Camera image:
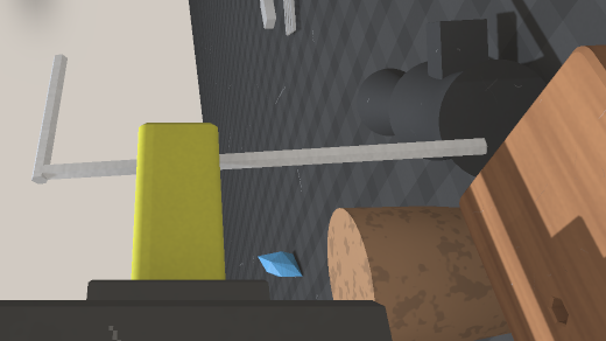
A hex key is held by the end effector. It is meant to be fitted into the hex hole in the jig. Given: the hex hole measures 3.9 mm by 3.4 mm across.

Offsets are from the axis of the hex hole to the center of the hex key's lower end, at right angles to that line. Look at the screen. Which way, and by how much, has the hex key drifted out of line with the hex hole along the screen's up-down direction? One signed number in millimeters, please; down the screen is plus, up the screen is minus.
-26.9 mm
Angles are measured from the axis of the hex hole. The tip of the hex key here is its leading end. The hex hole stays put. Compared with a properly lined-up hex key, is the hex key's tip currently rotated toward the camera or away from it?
The tip is rotated 9° toward the camera.
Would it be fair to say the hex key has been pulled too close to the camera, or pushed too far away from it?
pushed
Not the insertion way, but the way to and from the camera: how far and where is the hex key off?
9.9 mm too far from the camera
